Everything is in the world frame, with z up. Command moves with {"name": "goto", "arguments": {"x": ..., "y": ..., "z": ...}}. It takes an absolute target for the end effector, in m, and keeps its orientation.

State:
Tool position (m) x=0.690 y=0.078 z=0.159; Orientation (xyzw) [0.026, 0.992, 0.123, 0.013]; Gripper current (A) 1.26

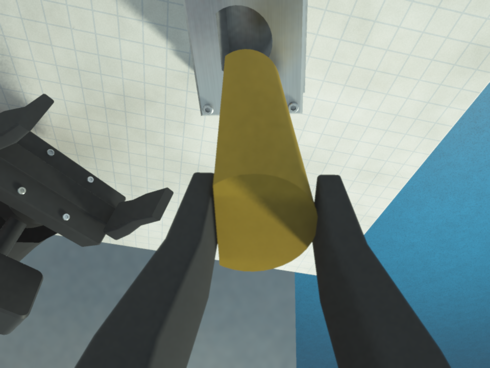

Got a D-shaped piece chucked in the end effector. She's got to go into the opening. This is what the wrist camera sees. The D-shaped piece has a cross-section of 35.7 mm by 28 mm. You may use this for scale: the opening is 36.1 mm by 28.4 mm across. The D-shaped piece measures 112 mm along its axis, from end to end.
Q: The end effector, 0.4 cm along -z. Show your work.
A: Now at x=0.690 y=0.078 z=0.159
Move by x=0.000 y=0.000 z=-0.004
x: 0.690 + 0.000 = 0.690
y: 0.078 + 0.000 = 0.078
z: 0.159 - 0.004 = 0.155
=> {"name": "goto", "arguments": {"x": 0.690, "y": 0.078, "z": 0.155}}
